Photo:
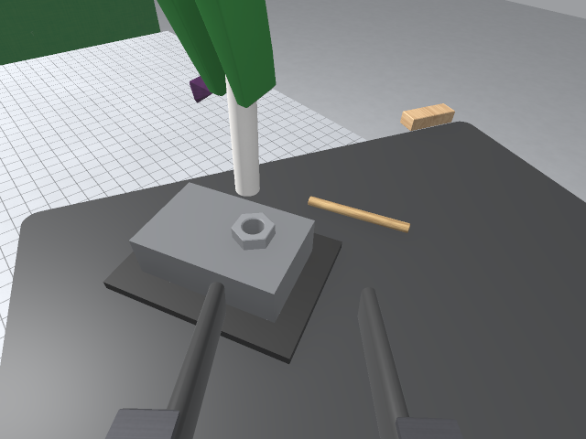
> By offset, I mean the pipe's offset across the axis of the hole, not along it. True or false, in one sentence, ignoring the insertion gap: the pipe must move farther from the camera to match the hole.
True, it must move farther from the camera.
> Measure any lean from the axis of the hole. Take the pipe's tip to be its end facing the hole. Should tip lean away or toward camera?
away
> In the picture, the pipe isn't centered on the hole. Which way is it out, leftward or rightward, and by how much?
Leftward, 1 mm
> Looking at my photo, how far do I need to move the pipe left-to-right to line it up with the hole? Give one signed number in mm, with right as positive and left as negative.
+1 mm
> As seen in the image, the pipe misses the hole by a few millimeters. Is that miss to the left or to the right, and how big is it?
To the left, 1 mm
